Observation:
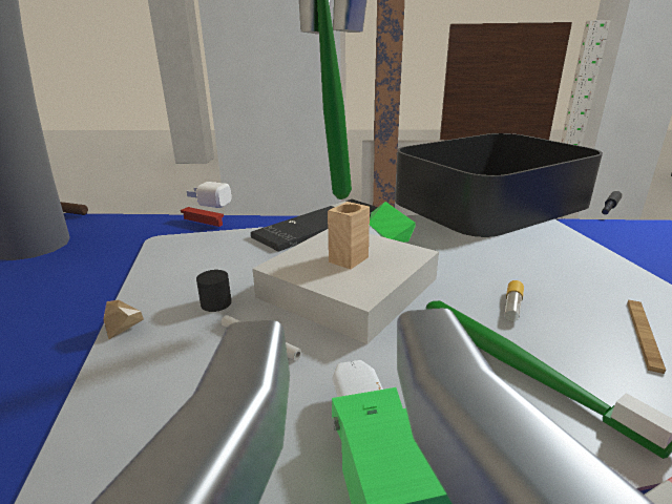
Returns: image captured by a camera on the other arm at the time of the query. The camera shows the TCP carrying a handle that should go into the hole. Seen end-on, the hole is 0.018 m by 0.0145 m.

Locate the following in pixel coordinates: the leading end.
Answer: (342, 197)
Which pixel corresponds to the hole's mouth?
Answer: (348, 208)
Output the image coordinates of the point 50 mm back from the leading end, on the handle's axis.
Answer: (334, 115)
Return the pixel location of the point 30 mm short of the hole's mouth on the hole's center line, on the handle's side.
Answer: (348, 163)
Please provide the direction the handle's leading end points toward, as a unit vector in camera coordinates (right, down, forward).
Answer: [0.10, 0.88, 0.47]
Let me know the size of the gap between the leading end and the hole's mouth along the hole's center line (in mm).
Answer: 10.6 mm
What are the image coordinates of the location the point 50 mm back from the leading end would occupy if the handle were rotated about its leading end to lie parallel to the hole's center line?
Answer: (342, 114)
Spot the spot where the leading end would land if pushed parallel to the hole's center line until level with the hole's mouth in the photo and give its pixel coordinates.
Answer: (342, 212)
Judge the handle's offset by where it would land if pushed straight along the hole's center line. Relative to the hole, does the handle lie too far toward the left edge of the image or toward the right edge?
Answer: It lies too far toward the left edge.
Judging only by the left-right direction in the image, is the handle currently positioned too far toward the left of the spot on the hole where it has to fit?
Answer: Yes
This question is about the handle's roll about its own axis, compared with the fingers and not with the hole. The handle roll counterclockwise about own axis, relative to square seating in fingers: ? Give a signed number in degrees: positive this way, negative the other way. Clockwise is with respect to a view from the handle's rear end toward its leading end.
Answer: 9
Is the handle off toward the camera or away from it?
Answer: toward
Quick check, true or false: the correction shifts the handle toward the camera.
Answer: False
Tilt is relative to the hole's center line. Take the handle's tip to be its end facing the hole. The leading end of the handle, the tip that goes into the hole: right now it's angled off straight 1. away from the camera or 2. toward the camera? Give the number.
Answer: 1
